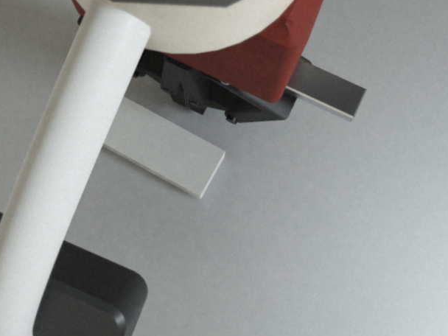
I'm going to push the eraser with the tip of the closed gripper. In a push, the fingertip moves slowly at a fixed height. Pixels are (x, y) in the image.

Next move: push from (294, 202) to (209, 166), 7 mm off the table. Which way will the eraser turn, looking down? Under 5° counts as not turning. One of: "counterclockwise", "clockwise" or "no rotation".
no rotation
